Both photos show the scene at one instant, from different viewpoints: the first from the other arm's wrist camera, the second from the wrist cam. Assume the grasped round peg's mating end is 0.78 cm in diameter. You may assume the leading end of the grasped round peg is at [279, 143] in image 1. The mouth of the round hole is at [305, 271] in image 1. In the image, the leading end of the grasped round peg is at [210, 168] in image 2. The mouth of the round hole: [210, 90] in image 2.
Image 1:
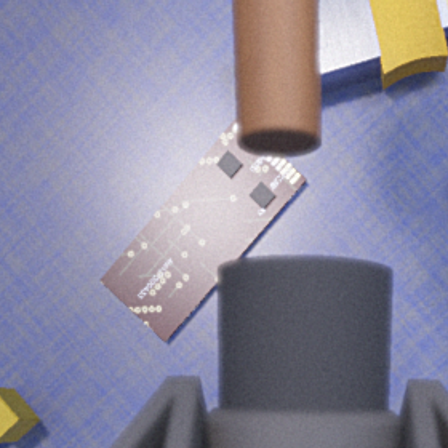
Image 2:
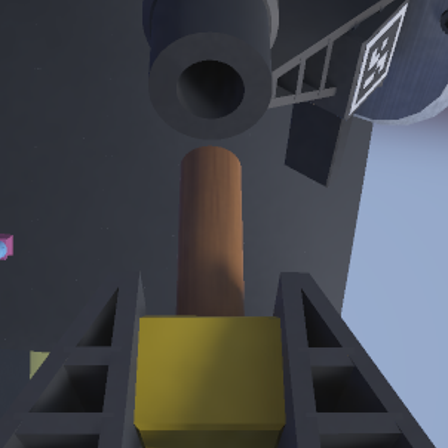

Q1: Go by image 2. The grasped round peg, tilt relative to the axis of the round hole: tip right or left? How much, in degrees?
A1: 0°
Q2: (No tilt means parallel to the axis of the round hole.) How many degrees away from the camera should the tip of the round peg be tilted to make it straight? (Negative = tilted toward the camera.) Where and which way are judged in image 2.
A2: 2°
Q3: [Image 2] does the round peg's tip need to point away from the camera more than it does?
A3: yes
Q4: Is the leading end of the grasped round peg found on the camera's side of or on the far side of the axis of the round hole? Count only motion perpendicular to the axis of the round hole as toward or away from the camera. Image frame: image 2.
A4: far side
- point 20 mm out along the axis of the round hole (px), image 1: [308, 41]
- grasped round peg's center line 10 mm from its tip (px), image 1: [276, 24]
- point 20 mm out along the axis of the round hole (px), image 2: [210, 207]
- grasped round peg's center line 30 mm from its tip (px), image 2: [210, 383]
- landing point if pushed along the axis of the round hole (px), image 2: [210, 106]
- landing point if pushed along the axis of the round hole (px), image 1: [278, 271]
